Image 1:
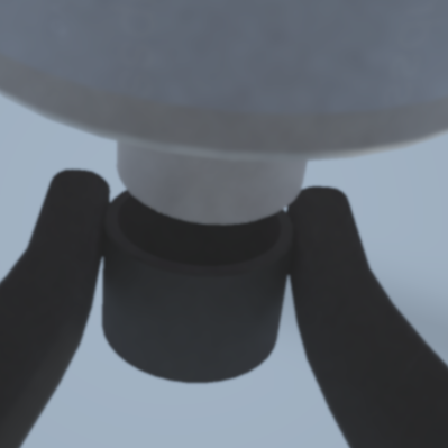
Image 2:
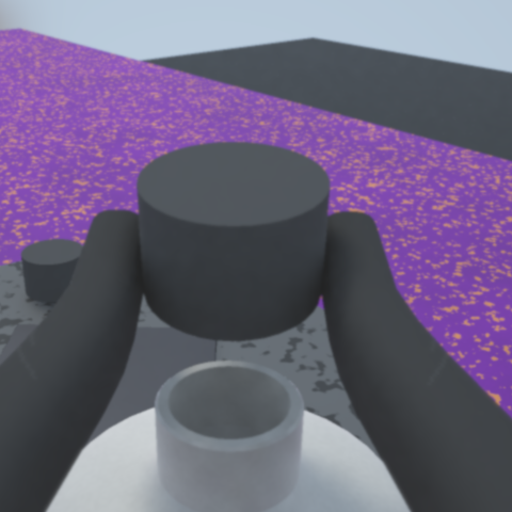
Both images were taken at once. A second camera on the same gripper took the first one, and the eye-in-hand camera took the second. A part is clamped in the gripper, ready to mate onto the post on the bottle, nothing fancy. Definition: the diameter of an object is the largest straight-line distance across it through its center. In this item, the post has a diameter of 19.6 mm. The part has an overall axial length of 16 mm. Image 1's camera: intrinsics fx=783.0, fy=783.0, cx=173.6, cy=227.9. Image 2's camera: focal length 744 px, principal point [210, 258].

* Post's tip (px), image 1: [209, 169]
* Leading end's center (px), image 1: [199, 219]
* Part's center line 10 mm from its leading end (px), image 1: [193, 285]
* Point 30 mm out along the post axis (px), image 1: [189, 362]
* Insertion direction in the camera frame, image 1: [0.06, -0.78, -0.62]
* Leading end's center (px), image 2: [232, 288]
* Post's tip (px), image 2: [229, 400]
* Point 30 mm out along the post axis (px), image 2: [231, 183]
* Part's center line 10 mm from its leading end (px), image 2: [232, 222]
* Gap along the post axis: 12.5 mm
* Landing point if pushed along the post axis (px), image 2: [231, 367]
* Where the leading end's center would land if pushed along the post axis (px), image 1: [208, 131]
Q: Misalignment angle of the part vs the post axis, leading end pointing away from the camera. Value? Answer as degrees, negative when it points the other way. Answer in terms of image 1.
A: 6
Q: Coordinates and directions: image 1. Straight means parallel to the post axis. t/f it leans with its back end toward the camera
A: true
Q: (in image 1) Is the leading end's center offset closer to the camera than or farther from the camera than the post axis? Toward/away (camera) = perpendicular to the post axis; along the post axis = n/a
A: Farther
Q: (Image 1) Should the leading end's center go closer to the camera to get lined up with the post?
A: Yes
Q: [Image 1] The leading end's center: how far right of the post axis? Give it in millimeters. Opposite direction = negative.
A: -0.6
